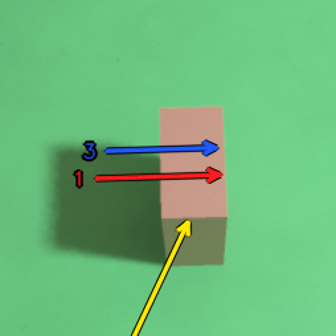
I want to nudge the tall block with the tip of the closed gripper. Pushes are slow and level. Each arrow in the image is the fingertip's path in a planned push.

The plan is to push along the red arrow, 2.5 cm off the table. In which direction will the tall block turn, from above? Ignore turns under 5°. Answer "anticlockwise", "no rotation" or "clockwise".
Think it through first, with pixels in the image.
The push goes from [96, 178] to [219, 174].
In the image, it goes mostly right.
The center of mass is at [193, 190]. Projected to the push's height, it's at [193, 199].
The push's line passes above the center of mass.
Pushing right, above the center of mass, turns it clockwise.
Answer: clockwise
